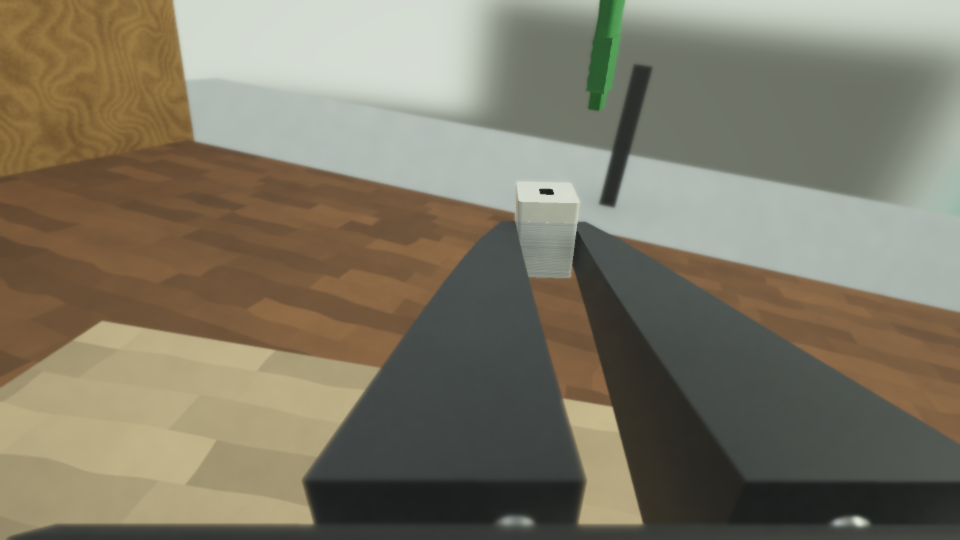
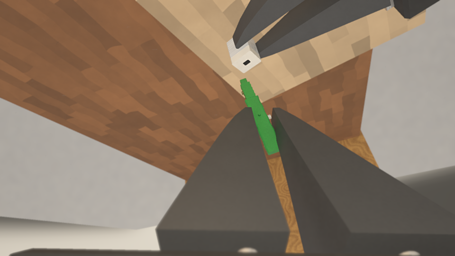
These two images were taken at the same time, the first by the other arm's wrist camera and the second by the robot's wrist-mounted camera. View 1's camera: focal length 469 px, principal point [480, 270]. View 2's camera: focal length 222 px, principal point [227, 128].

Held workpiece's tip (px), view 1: [596, 108]
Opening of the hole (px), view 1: [546, 191]
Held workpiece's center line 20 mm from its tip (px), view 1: [608, 27]
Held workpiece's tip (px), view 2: [243, 80]
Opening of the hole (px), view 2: [246, 62]
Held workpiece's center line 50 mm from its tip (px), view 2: [269, 137]
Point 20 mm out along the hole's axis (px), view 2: [252, 81]
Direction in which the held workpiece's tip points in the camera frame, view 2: [-0.28, -0.81, 0.52]
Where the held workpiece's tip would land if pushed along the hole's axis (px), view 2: [236, 56]
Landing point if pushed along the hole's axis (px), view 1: [585, 190]
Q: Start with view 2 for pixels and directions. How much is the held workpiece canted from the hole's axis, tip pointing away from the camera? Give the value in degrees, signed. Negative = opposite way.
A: +3.1
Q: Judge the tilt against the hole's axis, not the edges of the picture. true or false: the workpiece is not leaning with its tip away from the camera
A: false
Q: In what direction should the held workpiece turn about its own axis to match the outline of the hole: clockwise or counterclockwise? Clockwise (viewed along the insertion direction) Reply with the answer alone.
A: Counterclockwise
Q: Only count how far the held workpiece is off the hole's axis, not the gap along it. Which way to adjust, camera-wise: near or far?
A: Far.
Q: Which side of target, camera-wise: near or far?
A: Near.
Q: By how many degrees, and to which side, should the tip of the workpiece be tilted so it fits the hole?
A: 6.6° to the right
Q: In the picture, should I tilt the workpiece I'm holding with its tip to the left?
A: No
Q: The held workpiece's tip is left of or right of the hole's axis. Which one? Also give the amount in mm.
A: Left, 6.5 mm
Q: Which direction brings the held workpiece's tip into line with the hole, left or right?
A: Right
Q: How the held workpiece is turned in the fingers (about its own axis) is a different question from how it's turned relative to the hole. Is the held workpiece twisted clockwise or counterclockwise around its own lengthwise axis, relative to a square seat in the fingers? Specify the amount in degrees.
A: Unclear from this view: probably between 11.0° clockwise and 23.0° counterclockwise. A closer look or another angle would help.
